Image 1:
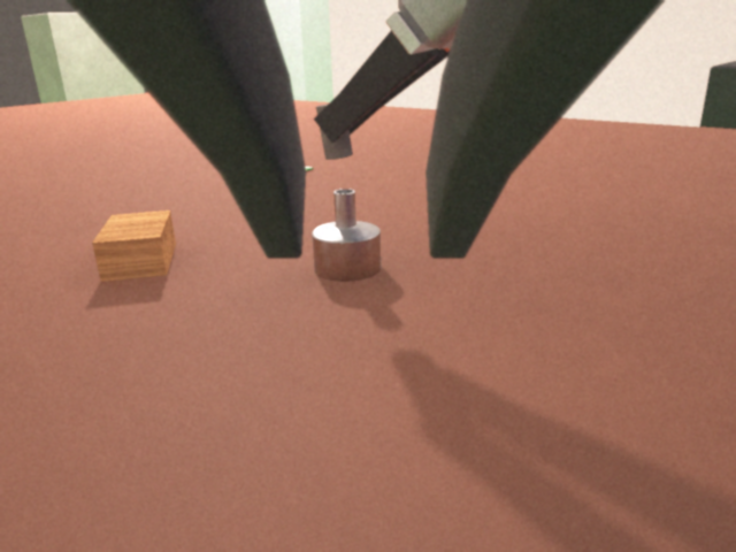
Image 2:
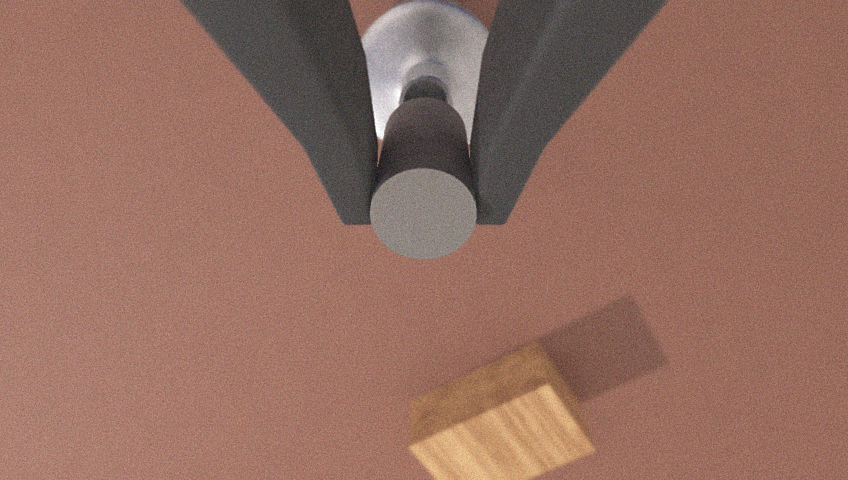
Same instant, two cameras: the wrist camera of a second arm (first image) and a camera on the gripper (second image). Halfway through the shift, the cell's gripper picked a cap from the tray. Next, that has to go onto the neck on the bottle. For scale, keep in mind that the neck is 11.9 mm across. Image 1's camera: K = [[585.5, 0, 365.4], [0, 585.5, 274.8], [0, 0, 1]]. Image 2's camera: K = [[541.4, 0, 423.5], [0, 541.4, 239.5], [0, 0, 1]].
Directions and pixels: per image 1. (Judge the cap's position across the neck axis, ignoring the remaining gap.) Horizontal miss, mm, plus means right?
-2 mm
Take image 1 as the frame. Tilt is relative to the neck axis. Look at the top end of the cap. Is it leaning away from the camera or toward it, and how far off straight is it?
Away from the camera, 2.8 degrees
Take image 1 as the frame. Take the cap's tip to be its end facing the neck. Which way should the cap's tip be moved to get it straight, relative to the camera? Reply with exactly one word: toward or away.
away
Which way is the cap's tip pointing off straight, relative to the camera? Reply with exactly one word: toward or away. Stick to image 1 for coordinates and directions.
toward
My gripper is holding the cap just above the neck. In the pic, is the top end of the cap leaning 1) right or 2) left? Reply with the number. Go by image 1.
2
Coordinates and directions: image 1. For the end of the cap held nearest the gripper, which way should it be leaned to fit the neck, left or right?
right
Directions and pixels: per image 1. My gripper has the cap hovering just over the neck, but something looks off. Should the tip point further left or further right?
Further left.
